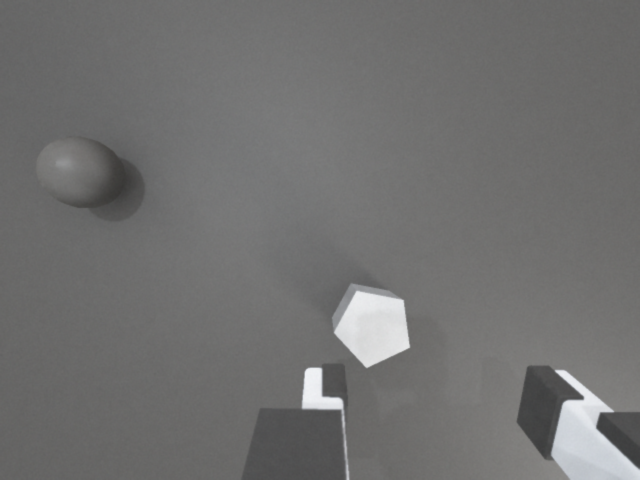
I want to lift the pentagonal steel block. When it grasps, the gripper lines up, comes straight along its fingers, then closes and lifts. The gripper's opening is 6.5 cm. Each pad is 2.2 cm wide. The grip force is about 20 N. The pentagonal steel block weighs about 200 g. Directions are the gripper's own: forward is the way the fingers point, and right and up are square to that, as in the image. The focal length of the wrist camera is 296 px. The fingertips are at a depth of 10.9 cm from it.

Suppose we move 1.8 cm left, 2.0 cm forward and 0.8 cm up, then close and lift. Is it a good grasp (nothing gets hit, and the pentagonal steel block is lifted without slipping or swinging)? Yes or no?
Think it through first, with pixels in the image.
Open fingertips: (299, 342) and (450, 343)
Their height above the table: 4.2 cm
Way in: clear.
Between the pads: nothing. They close 0.9 cm short of it.
Answer: No

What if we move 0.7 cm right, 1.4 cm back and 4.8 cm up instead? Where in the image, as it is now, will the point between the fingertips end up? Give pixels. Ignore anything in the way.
(489, 286)

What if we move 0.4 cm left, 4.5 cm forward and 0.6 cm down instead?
(392, 339)
